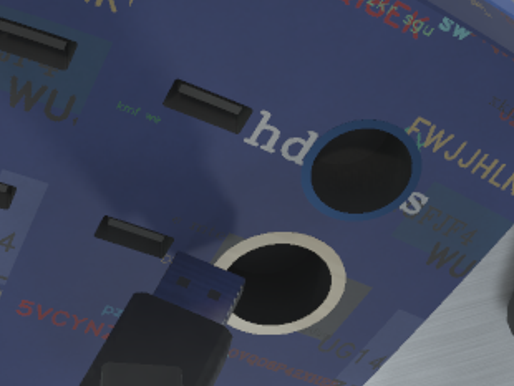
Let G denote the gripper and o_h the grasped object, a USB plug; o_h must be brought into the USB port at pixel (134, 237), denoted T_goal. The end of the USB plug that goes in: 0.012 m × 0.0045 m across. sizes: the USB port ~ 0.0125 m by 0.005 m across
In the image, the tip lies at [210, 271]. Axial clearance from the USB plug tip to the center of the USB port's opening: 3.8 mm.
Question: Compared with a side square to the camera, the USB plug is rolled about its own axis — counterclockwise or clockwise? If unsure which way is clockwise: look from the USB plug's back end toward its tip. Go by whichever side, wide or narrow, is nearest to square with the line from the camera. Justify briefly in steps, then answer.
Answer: Across its tip, its midline runs from [176, 257] to [244, 286]
Square to the camera, that would run from [177, 254] to [242, 289]
So it's rolled about 10° counterclockwise
So: counterclockwise
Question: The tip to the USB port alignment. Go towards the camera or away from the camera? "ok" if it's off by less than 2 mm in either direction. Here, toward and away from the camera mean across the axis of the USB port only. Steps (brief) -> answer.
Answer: Tip at [210, 271], USB port at [134, 237]
Gap along the axis ≈ 3.8 mm
Pushed straight in, it lands at [208, 256]
Its miss has a component of 23.6 px away from the camera
Scale that way ≈ 4.62 px/mm
Offset = 23.6 / 4.62 = 5.1 mm
So: towards
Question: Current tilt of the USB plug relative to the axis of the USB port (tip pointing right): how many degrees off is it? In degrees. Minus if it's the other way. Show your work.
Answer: Tip at [210, 271]
10 mm back along its center line: [186, 316]
If it were straight, that would be at [215, 315]
The difference has a component of 28.4 px left
At about 6.42 px/mm, that's 28.4 / 6.42 = 4.4 mm
Its back end leans asin(4.4 / 10) = 26° that way, so its tip points right
So: +26
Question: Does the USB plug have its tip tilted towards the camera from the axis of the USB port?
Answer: yes
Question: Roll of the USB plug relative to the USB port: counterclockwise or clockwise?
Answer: counterclockwise
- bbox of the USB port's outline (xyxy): [92, 214, 175, 259]
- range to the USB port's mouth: 13.2 cm
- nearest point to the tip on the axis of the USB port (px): [134, 252]
